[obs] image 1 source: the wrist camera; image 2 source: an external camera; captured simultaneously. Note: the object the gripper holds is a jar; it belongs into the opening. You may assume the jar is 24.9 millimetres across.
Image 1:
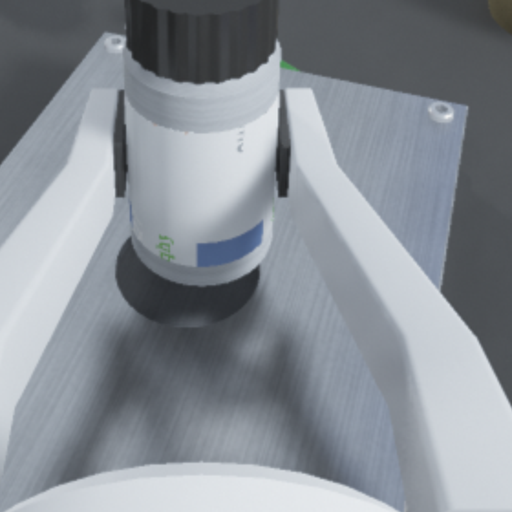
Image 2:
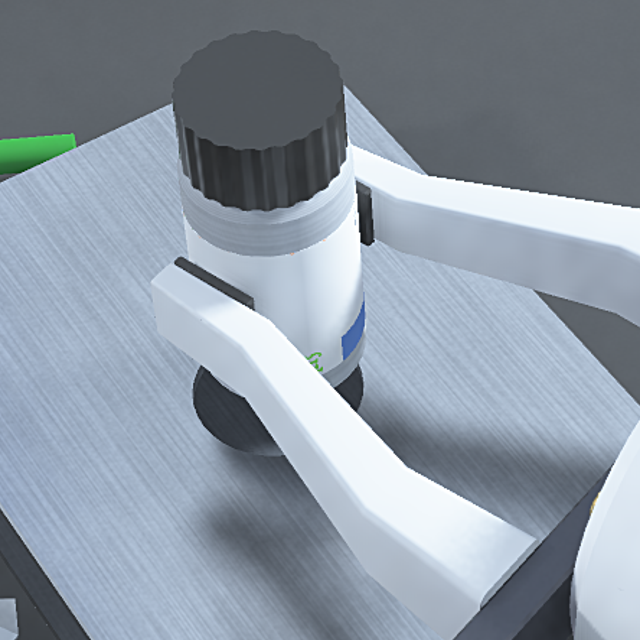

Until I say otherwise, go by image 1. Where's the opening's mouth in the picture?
(187, 266)
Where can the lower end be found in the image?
(201, 237)
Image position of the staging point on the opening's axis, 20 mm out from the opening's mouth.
(187, 181)
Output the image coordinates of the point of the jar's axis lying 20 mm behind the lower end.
(201, 149)
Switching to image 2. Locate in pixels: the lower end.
(284, 347)
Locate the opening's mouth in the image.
(278, 388)
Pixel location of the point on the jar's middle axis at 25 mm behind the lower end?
(272, 235)
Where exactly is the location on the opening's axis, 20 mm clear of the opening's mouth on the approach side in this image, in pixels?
(268, 300)
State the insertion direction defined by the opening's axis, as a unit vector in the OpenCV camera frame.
[0.05, 0.68, 0.73]
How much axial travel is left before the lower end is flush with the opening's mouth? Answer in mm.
7.0 mm
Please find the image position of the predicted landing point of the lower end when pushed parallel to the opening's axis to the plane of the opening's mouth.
(287, 377)
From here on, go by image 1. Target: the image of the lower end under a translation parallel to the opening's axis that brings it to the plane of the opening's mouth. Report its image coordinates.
(201, 265)
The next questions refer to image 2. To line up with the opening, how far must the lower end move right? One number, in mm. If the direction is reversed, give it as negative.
-1.7
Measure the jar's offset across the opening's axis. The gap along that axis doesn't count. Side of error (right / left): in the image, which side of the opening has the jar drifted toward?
Right
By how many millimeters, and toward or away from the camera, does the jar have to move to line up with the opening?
1.9 mm toward the camera.
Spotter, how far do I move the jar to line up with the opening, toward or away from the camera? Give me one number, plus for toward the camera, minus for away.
+1.9 mm
